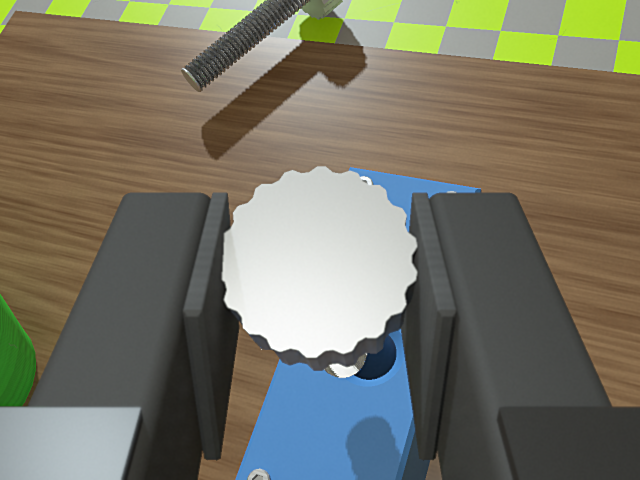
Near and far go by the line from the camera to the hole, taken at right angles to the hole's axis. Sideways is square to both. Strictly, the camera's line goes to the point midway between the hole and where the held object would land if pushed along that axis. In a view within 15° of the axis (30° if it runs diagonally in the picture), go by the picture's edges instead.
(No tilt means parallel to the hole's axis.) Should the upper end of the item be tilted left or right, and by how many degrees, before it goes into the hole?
Left, 4 degrees
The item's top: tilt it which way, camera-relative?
Away from the camera.
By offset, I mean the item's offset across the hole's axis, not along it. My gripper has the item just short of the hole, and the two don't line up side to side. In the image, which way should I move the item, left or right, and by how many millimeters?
Right, 5.1 mm
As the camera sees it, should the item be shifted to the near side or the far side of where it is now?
the far side
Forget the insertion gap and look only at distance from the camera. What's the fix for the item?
Move it away from the camera.
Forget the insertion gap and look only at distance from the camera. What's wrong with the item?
Too close to the camera.
